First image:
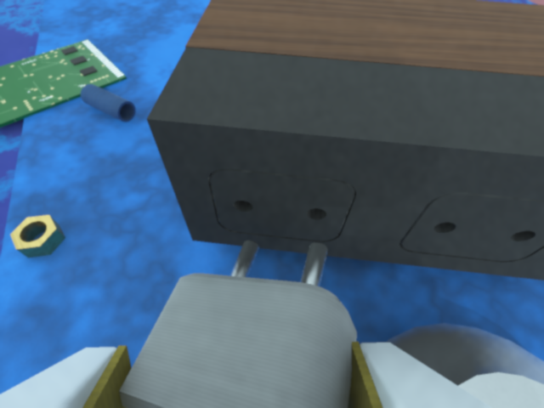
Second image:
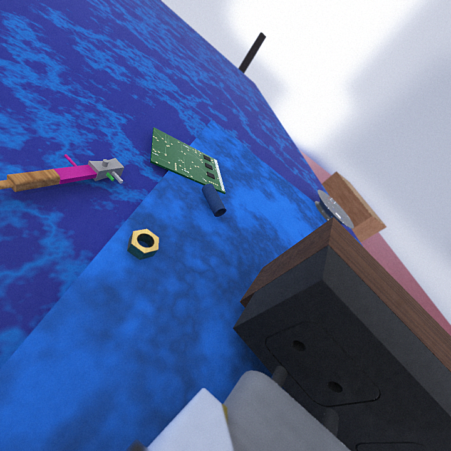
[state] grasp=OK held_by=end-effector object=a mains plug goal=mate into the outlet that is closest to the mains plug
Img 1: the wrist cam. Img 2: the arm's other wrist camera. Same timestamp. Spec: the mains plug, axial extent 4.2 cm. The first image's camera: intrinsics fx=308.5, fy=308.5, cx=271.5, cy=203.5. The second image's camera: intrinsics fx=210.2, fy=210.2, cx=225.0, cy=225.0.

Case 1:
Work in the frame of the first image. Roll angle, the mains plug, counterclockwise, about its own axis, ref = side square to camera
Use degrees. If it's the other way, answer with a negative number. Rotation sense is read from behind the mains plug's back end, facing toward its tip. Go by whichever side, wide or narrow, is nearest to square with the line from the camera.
30

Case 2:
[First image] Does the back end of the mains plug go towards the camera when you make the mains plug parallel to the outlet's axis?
no

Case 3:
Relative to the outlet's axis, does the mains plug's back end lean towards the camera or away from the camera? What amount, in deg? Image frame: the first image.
3° towards

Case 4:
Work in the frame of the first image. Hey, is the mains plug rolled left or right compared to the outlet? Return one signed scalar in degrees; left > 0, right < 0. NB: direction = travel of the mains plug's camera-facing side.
24

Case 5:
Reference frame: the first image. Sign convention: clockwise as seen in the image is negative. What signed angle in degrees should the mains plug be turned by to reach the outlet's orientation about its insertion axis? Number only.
-24

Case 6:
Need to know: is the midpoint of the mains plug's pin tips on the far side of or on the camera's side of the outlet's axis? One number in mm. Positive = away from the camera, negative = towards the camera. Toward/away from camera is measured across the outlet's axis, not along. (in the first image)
6

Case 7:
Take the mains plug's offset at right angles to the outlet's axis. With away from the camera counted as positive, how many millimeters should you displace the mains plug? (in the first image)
-6 mm

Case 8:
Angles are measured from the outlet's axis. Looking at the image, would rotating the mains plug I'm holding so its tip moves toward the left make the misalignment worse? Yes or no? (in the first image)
No

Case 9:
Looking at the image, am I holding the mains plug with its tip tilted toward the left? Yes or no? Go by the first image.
No

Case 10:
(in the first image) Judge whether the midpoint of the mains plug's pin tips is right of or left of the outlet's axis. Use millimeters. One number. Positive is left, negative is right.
-2

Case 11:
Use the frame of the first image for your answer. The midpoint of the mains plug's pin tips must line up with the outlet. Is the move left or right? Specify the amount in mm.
2 mm left
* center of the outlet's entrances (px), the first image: (279, 210)
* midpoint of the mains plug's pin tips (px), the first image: (283, 245)
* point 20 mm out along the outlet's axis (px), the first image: (270, 284)
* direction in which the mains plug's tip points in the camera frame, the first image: [0.29, -0.73, 0.61]
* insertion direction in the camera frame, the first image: [0.11, -0.80, 0.59]
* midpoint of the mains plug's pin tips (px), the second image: (305, 390)
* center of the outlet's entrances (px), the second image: (316, 366)
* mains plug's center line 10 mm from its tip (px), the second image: (298, 415)
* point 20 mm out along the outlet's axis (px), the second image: (308, 425)
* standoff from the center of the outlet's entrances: 7 mm
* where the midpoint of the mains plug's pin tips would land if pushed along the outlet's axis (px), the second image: (308, 373)
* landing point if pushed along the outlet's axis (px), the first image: (286, 222)

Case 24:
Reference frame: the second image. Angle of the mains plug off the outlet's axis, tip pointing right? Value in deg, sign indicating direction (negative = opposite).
5

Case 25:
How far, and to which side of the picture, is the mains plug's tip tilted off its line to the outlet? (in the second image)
5° to the right
